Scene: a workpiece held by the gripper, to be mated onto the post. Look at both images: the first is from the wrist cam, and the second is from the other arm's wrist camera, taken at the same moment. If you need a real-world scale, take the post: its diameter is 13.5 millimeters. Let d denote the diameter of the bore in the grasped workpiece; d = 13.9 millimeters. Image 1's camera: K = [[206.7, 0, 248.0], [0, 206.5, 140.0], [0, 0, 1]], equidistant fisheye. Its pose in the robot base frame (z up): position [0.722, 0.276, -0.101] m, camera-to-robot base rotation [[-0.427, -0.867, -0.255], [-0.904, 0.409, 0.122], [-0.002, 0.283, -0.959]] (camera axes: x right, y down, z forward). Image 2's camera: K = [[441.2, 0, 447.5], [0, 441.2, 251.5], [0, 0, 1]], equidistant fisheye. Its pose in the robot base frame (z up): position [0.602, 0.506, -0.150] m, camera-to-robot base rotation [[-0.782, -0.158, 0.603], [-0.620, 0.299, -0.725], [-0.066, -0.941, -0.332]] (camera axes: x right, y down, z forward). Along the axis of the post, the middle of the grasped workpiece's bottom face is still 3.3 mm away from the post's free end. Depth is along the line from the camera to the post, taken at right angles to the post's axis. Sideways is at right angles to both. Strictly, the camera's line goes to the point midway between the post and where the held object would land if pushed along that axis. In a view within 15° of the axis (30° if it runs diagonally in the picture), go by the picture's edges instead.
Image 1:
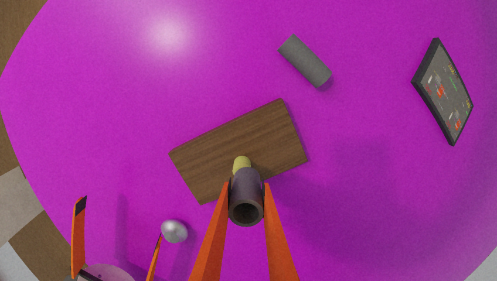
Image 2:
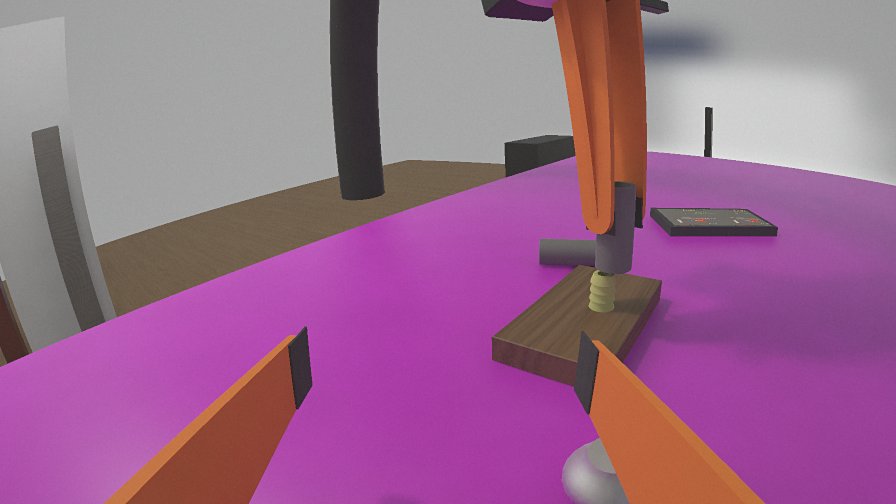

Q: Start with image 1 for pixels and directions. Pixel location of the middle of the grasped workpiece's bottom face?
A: (246, 178)

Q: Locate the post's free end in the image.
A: (241, 173)

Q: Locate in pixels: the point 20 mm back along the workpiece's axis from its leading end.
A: (246, 193)

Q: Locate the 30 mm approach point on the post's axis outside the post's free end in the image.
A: (239, 195)

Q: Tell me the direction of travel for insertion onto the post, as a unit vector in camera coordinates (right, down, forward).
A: [0.00, -0.28, 0.96]

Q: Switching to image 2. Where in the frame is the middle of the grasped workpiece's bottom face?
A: (613, 267)

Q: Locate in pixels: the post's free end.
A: (604, 273)

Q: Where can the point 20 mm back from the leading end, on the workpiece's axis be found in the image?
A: (615, 228)

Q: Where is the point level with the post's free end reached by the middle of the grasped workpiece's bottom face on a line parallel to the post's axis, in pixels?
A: (612, 273)

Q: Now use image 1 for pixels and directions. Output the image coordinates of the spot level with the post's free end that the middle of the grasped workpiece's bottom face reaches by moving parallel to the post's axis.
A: (246, 176)

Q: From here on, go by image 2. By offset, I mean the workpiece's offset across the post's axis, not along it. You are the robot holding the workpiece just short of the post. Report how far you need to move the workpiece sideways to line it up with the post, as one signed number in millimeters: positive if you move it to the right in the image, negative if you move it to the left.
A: -4.5 mm

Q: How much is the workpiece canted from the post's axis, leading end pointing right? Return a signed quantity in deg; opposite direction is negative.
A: 0

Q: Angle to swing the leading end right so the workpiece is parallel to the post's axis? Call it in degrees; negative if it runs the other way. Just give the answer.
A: 0

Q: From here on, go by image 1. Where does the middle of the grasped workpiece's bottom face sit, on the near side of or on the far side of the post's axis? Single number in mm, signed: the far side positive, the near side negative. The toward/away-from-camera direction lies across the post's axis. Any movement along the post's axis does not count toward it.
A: 2.3
